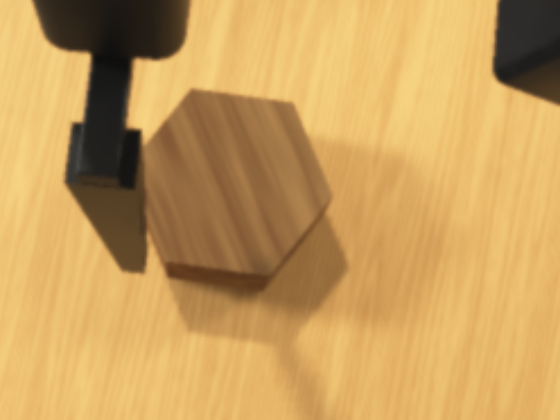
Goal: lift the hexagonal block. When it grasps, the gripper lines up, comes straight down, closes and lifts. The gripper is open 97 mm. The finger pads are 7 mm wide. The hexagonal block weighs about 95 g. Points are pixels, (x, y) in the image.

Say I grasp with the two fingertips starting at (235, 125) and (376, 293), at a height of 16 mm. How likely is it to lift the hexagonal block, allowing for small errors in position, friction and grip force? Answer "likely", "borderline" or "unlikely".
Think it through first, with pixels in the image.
Way in: a finger hits the hexagonal block at (230, 115).
Answer: unlikely
